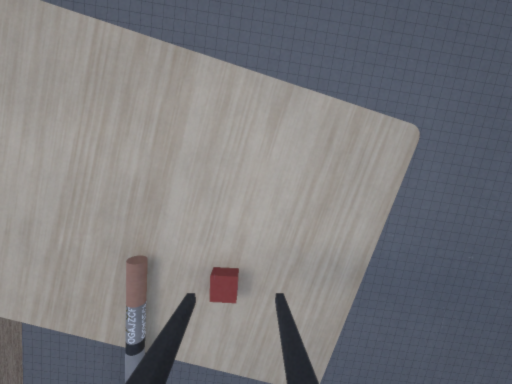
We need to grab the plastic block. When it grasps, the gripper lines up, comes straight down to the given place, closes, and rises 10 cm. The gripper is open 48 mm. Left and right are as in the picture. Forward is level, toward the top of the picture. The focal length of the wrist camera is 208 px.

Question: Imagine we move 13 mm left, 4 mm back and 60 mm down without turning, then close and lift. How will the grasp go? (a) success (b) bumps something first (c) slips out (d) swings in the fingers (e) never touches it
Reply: e

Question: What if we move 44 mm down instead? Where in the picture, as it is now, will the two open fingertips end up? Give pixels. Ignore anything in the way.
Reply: (210, 263) and (269, 263)

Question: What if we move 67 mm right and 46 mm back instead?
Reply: (303, 362) and (378, 361)
